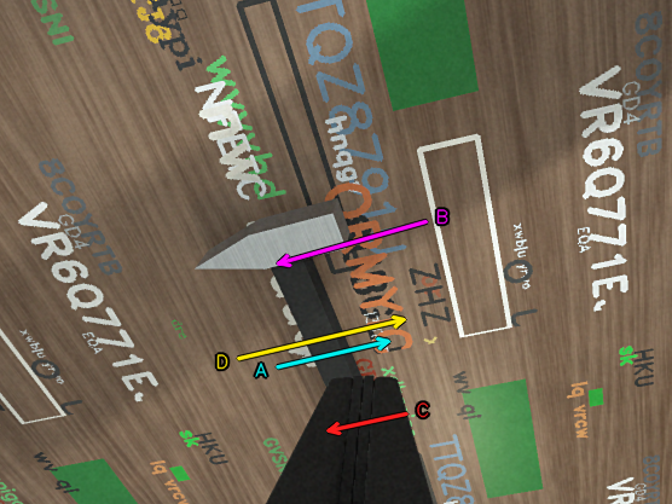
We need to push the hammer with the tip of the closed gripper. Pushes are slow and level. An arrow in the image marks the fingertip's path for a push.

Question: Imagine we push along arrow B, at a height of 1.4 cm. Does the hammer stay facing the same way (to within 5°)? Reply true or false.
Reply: true
